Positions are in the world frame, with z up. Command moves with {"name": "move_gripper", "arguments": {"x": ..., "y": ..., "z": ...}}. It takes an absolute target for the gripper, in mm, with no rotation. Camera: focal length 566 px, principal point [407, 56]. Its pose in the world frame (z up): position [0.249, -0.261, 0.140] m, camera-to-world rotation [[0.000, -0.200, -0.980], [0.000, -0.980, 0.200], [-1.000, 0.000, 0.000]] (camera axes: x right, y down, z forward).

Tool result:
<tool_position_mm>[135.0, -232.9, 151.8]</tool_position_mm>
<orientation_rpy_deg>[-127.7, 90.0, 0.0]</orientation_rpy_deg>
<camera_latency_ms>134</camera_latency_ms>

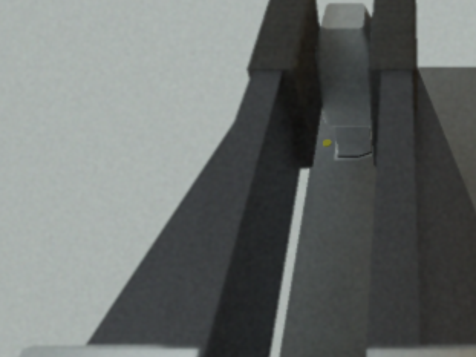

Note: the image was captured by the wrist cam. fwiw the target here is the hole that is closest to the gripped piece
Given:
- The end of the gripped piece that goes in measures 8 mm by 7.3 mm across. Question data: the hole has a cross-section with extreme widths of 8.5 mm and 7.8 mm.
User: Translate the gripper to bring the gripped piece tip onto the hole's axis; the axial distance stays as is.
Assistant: {"name": "move_gripper", "arguments": {"x": 135.0, "y": -232.9, "z": 151.8}}
